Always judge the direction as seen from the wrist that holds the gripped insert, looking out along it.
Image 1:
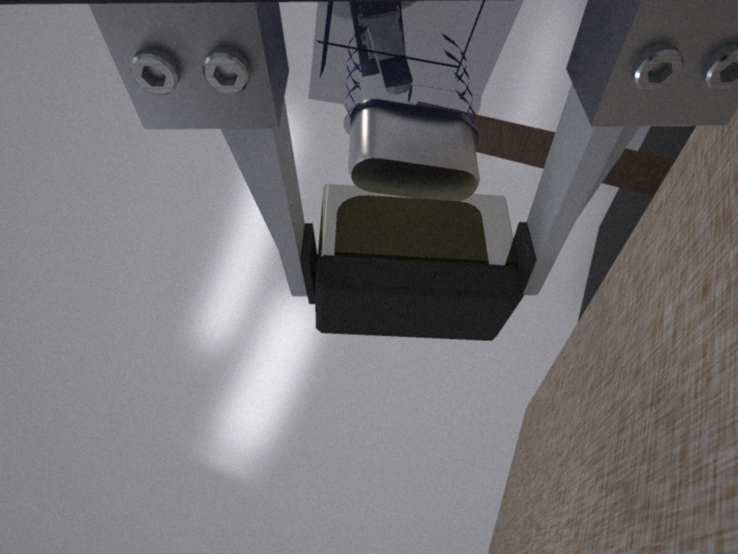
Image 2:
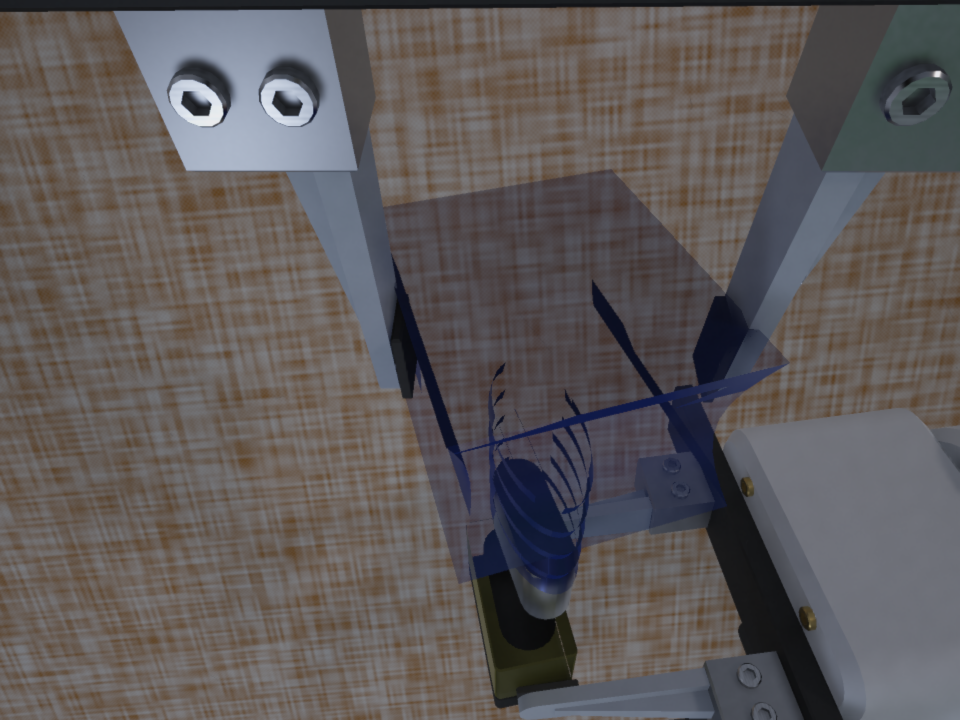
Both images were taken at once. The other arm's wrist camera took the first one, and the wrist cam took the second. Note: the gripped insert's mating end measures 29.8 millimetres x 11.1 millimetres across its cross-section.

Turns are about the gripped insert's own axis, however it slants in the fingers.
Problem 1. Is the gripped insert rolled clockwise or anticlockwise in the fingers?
Anticlockwise

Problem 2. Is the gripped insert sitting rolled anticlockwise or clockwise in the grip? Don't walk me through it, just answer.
Anticlockwise

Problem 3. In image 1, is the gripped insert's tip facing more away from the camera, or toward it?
Toward
